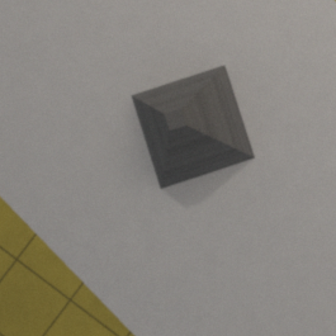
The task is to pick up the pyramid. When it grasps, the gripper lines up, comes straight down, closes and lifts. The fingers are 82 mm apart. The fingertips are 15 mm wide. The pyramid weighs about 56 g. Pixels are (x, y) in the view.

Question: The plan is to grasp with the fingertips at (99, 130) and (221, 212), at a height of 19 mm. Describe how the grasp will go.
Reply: It slips out as the fingers close.
